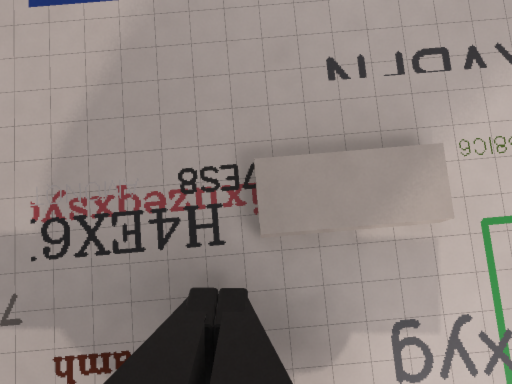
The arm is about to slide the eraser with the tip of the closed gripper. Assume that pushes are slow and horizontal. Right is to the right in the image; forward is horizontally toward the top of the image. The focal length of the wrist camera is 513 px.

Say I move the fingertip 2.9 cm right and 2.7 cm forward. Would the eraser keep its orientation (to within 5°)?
No

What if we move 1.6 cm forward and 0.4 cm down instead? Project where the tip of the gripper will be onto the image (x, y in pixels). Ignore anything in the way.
[221, 260]
